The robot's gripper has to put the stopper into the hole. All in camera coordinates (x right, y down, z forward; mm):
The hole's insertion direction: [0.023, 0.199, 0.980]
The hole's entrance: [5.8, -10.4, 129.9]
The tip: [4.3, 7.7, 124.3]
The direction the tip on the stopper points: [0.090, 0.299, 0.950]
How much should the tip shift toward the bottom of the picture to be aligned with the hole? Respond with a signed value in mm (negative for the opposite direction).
-19
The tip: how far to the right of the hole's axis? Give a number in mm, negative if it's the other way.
-2
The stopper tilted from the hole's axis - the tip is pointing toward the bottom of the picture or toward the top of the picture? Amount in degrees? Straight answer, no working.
down, 5.9 degrees
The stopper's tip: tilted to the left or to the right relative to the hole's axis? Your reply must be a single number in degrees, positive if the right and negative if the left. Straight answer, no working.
3.9
